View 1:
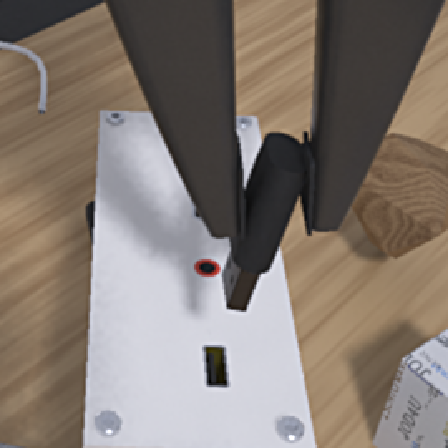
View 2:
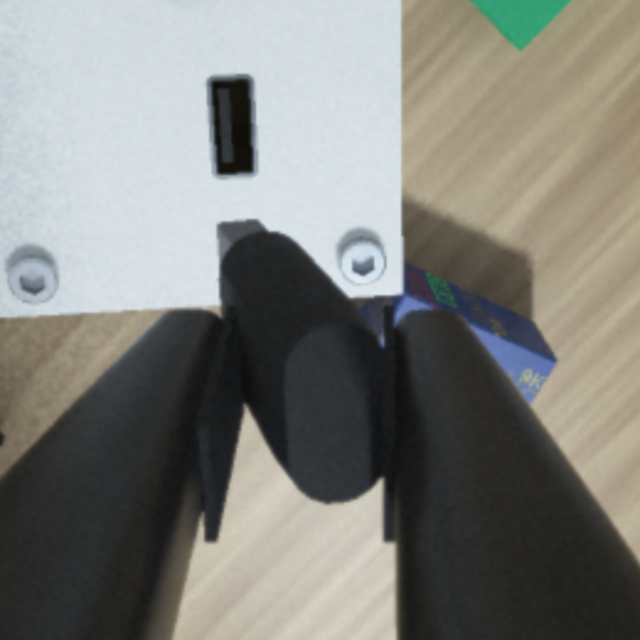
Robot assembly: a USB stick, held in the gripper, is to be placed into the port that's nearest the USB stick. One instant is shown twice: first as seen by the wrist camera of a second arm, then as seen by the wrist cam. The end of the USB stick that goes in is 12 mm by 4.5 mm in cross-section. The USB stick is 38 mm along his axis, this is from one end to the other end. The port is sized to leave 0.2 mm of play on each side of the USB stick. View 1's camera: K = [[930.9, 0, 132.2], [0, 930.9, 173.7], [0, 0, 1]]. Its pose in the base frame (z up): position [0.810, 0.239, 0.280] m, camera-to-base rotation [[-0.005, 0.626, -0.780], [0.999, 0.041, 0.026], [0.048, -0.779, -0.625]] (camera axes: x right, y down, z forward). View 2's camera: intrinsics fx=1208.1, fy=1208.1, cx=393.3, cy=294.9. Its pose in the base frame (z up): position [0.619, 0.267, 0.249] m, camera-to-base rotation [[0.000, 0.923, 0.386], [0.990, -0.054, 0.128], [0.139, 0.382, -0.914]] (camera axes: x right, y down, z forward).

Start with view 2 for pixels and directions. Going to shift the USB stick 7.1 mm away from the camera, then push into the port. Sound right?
Not yet. That move goes the wrong way. Swing the USB stick's rear end 10 degrees left and 5 degrees away from the camera, pivoting on its tip. Shift the USB stick 7.1 mm towards the camera. Then guide it straight in.

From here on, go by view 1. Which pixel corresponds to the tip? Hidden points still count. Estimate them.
(233, 293)

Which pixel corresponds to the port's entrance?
(215, 366)

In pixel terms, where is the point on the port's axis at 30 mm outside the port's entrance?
(229, 281)

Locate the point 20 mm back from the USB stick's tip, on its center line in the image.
(259, 222)

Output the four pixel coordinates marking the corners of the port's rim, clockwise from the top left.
(204, 346), (223, 347), (227, 386), (207, 385)

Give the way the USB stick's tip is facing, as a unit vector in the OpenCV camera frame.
[-0.22, 0.81, 0.55]

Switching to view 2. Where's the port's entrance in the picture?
(232, 127)

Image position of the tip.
(241, 275)

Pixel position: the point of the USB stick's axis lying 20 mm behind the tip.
(284, 337)

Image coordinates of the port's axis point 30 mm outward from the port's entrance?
(237, 200)

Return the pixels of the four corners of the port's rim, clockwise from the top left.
(210, 80), (249, 78), (254, 173), (216, 174)

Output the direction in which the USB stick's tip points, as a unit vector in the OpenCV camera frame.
[-0.31, -0.29, 0.91]

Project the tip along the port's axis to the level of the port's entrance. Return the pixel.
(234, 180)

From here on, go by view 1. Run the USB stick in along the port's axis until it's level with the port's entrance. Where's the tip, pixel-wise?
(217, 388)

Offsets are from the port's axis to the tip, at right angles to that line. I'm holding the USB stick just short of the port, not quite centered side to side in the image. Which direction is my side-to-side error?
Rightward.
